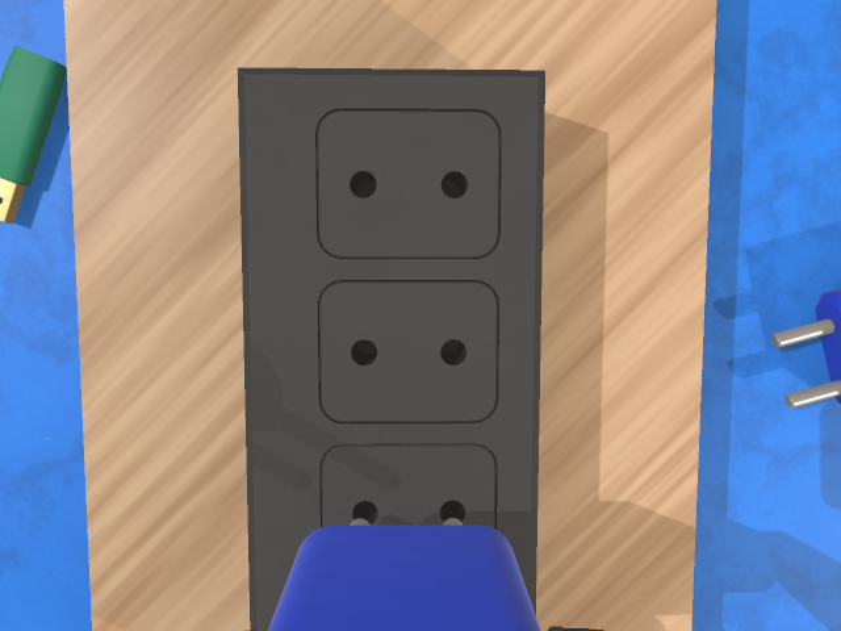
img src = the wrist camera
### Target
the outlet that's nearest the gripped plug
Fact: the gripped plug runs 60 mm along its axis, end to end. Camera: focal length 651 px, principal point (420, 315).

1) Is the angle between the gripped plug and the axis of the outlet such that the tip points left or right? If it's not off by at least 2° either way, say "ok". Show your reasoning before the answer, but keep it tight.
Tip at (406, 527)
30 mm back along its center line: (405, 604)
If it were straight, that would be at (407, 604)
The difference has a component of 1.9 px left
At about 6.26 px/mm, that's 1.9 / 6.26 = 0.3 mm
Its back end leans asin(0.3 / 30) = 1° that way, so its tip points right
Answer: ok
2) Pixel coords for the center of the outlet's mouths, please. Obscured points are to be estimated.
(408, 513)
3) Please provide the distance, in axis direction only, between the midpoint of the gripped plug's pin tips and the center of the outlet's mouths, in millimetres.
7.4
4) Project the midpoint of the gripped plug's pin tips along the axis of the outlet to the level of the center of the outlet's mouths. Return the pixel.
(406, 513)
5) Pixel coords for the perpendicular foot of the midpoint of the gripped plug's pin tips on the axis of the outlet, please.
(409, 527)
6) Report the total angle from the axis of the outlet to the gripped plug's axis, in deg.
1
